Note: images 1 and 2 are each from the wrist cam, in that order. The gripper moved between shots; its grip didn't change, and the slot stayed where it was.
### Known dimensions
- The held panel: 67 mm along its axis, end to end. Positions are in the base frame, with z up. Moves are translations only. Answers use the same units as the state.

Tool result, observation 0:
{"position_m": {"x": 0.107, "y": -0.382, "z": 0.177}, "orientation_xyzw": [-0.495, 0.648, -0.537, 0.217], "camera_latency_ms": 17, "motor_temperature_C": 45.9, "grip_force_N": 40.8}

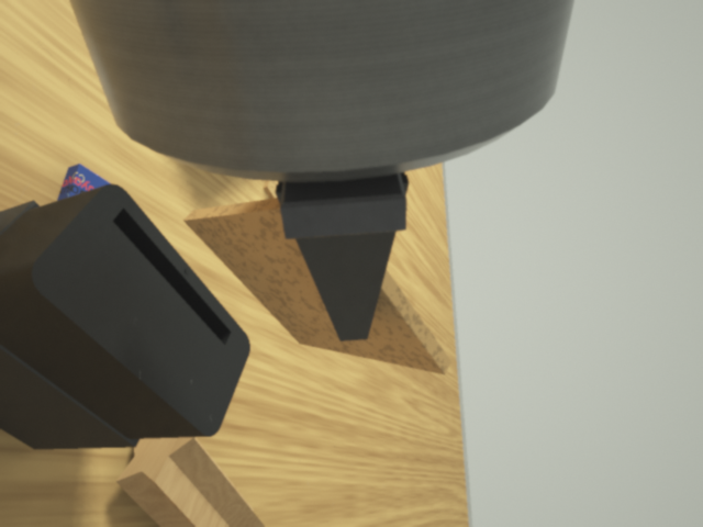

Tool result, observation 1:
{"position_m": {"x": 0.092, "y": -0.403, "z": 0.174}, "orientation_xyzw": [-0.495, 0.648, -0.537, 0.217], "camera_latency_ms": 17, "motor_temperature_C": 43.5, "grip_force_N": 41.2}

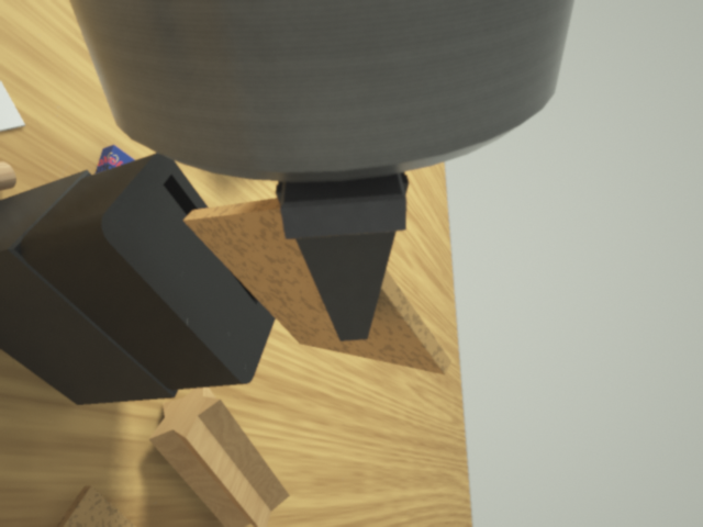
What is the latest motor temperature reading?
43.5 C
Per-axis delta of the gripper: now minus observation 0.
{"x": -0.015, "y": -0.021, "z": -0.003}
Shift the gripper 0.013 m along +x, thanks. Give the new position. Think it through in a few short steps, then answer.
Now at {"x": 0.092, "y": -0.403, "z": 0.174}
Move by {"x": 0.013, "y": 0.000, "z": 0.000}
x: 0.092 + 0.013 = 0.105
y: -0.403 + 0.000 = -0.403
z: 0.174 + 0.000 = 0.174
=> {"x": 0.105, "y": -0.403, "z": 0.174}
